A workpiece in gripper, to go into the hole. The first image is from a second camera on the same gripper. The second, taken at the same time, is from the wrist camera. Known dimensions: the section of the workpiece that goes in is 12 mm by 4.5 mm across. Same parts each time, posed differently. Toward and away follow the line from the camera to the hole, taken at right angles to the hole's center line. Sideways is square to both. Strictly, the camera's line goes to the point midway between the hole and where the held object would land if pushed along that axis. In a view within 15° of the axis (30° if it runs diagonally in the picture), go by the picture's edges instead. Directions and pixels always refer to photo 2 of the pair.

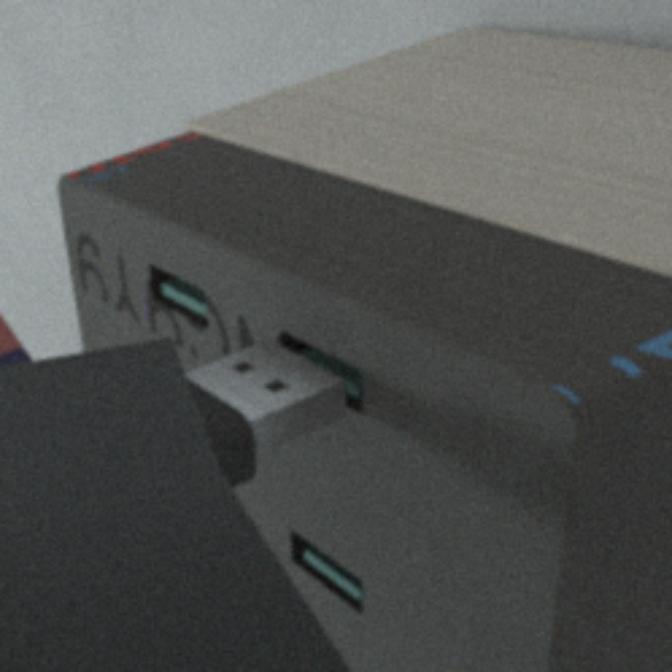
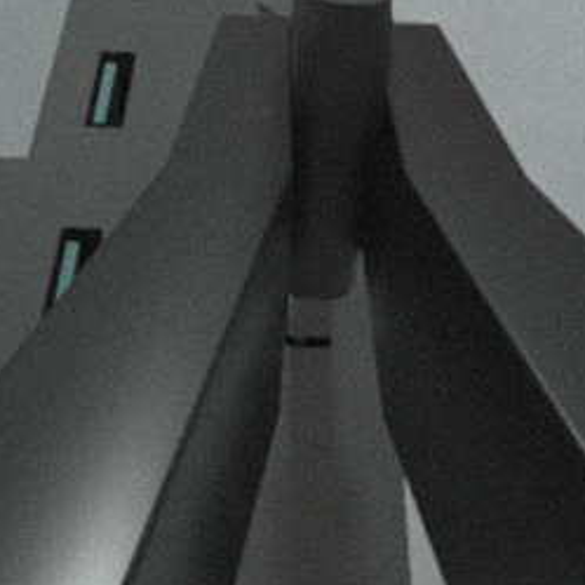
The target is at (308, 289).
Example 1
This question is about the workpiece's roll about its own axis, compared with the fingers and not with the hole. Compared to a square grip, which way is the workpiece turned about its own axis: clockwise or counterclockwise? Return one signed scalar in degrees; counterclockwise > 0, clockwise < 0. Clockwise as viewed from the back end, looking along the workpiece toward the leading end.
0
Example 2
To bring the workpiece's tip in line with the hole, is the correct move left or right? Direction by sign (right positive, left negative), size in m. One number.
0.000
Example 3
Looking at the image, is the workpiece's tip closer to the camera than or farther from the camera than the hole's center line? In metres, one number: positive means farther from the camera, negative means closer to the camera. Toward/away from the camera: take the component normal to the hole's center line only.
0.000
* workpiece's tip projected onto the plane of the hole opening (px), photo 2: (308, 289)

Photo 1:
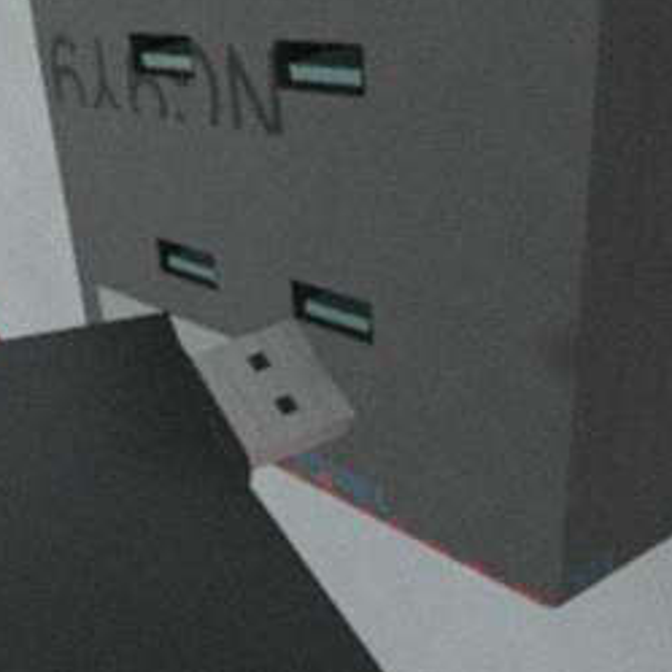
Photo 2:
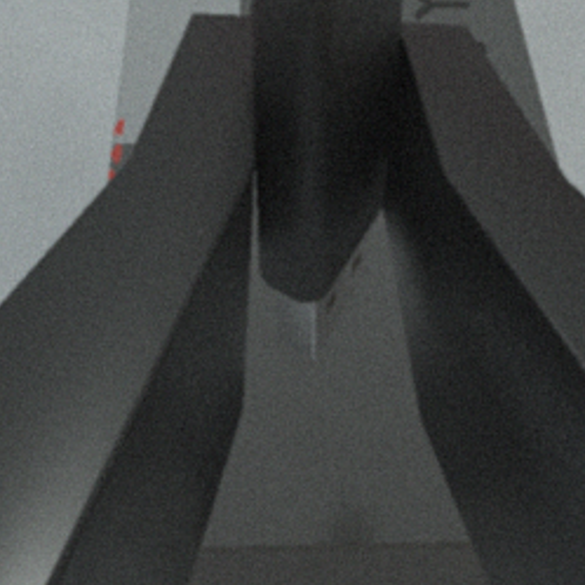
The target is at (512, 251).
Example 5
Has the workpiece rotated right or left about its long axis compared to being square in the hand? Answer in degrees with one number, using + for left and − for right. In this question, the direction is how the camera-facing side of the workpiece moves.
31
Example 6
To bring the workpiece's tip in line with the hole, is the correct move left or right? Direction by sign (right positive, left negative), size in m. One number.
0.018
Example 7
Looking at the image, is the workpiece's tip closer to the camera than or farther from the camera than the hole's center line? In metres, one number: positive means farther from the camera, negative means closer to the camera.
-0.021
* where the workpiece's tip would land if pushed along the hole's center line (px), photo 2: (316, 350)

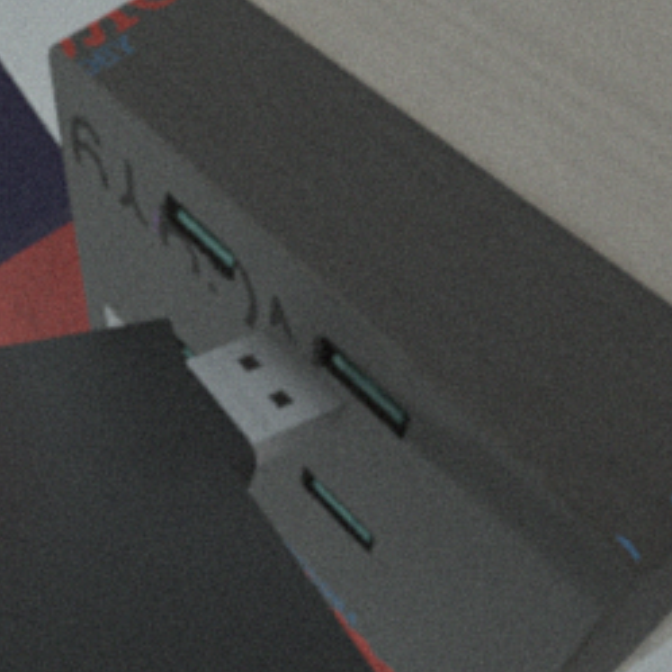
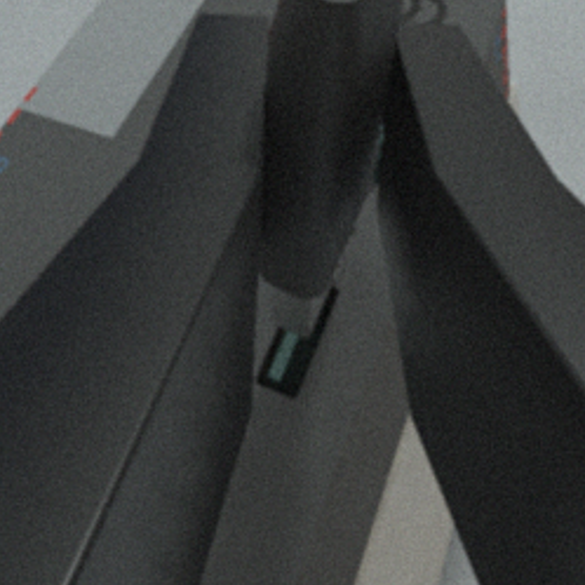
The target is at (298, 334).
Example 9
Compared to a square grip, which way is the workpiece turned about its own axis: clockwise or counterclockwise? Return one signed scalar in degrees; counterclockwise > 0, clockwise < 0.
-23
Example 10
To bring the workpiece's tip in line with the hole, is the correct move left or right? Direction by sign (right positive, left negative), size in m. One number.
-0.003
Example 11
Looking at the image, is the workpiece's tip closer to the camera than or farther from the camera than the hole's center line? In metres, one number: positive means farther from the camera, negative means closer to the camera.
0.003
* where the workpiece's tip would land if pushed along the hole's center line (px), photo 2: (314, 296)
